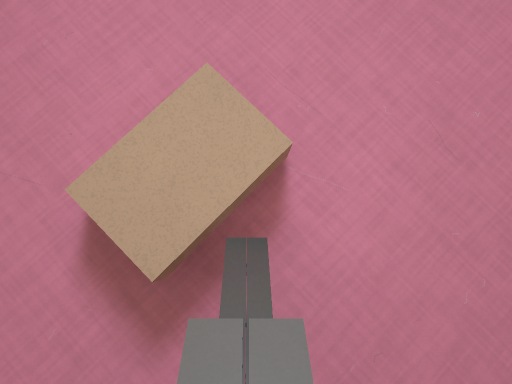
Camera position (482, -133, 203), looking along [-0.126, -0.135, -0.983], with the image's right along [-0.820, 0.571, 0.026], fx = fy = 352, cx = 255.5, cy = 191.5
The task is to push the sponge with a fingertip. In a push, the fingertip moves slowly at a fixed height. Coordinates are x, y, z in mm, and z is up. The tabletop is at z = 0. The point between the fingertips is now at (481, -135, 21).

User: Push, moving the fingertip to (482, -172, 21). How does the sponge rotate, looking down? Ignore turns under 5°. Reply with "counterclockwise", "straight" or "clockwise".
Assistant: straight
